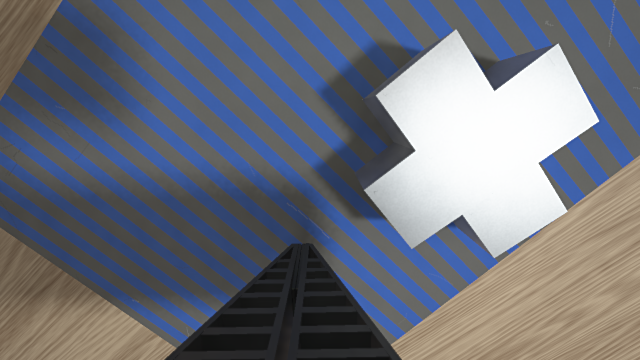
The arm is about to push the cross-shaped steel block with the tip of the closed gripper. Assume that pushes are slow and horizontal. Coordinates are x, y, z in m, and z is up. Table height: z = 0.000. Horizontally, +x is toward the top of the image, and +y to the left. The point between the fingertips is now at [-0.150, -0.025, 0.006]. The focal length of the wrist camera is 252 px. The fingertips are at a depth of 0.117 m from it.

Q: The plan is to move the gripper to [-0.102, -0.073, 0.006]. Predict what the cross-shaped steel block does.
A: It slides, and turns clockwise by about 10° (seen from above).
